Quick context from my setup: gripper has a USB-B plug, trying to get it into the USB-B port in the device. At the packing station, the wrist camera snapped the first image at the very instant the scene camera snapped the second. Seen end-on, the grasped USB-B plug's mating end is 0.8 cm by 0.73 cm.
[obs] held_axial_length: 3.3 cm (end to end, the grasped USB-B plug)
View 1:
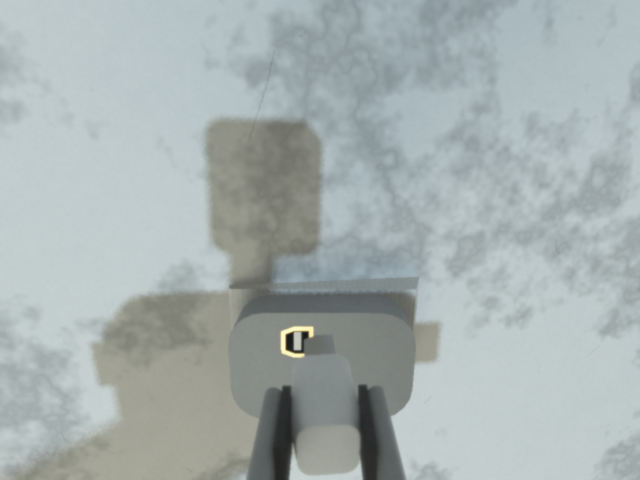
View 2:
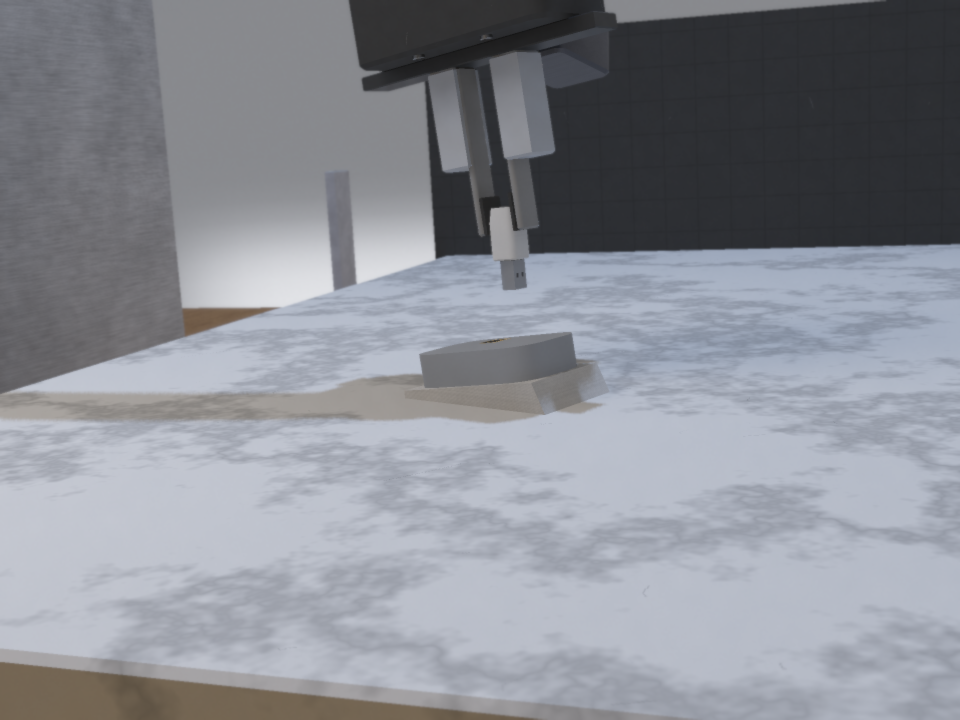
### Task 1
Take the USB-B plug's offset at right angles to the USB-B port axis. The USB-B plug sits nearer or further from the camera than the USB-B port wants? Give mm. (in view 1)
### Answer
Nearer, 10.1 mm.

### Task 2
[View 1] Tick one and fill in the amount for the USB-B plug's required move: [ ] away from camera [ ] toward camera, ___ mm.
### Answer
Away from camera, 10.1 mm

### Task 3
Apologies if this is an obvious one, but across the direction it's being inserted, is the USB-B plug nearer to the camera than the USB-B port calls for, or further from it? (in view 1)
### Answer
nearer

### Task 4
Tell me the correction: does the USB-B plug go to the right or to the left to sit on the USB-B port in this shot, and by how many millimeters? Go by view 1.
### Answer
To the left, 6.0 millimeters

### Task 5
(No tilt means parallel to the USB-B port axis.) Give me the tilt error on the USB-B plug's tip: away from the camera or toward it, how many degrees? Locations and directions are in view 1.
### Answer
Away from the camera, 2°

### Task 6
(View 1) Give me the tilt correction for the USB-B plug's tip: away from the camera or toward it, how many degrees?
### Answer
Toward the camera, 2°

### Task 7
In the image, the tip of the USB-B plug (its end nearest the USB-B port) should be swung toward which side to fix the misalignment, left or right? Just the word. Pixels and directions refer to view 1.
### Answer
right

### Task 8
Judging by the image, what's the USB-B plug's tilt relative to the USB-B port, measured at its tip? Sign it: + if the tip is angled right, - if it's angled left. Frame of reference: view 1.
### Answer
-3°

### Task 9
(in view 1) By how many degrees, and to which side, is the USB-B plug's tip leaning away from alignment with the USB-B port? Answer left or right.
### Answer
3 degrees, left
